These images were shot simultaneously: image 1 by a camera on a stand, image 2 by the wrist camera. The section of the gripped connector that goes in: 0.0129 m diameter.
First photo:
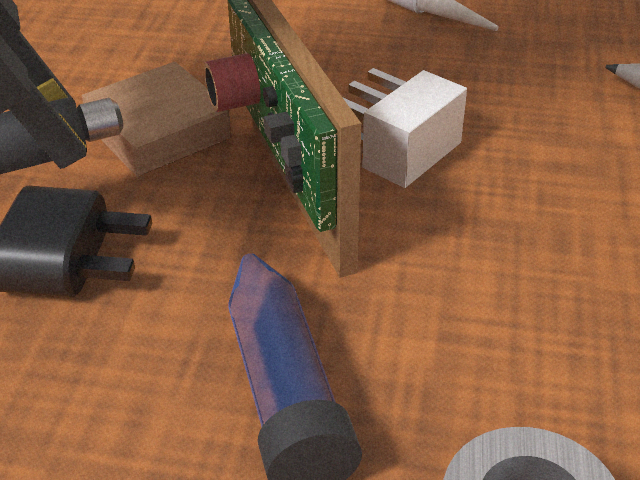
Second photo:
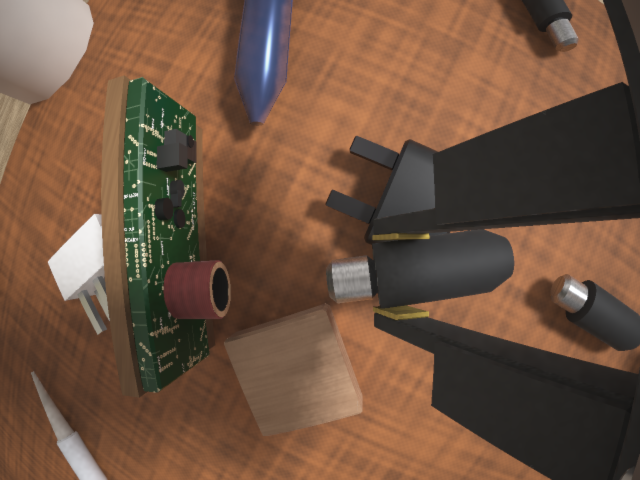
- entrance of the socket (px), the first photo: (210, 87)
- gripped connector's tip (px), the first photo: (119, 114)
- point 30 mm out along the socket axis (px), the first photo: (124, 104)
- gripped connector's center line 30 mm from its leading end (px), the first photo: (30, 136)
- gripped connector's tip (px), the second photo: (328, 282)
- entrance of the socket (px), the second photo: (220, 289)
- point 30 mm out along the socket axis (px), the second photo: (319, 284)
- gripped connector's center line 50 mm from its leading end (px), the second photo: (493, 259)
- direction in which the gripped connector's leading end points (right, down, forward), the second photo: [-0.99, 0.13, 0.09]
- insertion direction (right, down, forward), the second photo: [-0.99, 0.07, 0.09]
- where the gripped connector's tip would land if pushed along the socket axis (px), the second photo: (224, 287)
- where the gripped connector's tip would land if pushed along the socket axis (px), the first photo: (211, 95)
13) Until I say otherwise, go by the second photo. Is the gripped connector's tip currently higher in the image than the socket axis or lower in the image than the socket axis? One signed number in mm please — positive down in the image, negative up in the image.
-0.6
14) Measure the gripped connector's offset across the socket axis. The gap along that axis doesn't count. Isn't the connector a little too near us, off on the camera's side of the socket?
No
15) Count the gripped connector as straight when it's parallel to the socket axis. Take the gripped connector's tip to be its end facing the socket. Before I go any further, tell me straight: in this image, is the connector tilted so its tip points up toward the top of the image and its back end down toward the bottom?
No
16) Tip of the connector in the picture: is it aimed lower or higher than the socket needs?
lower
